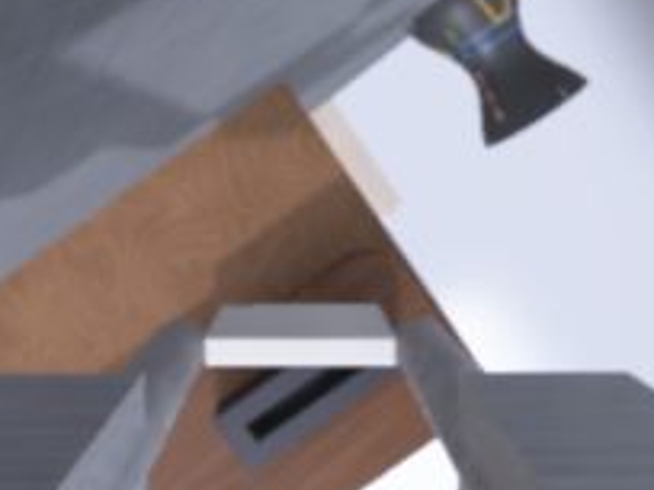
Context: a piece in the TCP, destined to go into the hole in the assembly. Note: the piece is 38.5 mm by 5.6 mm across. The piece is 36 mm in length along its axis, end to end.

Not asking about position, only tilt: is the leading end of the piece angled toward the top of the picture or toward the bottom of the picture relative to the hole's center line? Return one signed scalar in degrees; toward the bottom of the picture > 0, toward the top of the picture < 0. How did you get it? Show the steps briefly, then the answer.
Leading end at [299, 315]
30 mm back along its center line: [300, 344]
If it were straight, that would be at [308, 339]
The difference has a component of 4.7 px toward the bottom of the picture
At about 4.69 px/mm, that's 4.7 / 4.69 = 1.0 mm
Its back end leans asin(1.0 / 30) = 2° that way, so its leading end points toward the top of the picture
=> -2
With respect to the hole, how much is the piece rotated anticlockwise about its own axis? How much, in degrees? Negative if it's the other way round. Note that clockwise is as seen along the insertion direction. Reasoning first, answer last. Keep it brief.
Across its leading end, its midline runs from [222, 316] to [377, 315]
Matched to the hole, that would run from [237, 358] to [363, 271]
So it's rolled about 35° clockwise
=> -35
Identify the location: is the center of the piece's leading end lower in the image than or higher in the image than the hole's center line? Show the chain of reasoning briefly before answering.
Leading end at [299, 315], hole at [311, 392]
Gap along the axis ≈ 7.7 mm
Pushed straight in, it lands at [298, 310]
Its miss has a component of 81.8 px toward the top of the picture
Scale that way ≈ 3.78 px/mm
Offset = 81.8 / 3.78 = 21.6 mm
=> Higher
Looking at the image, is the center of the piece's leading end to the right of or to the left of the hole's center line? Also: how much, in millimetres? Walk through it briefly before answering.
Leading end at [299, 315], hole at [311, 392]
Gap along the axis ≈ 7.7 mm
Pushed straight in, it lands at [298, 310]
Its miss has a component of 13.3 px to the left
Scale that way ≈ 3.84 px/mm
Offset = 13.3 / 3.84 = 3.5 mm
=> Left, 3.5 mm
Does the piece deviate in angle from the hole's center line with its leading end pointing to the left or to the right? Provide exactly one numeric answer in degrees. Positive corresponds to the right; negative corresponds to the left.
3
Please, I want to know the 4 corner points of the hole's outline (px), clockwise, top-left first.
[244, 425], [365, 340], [378, 358], [257, 443]
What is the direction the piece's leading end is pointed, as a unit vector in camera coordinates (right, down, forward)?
[0.03, -0.13, 0.99]
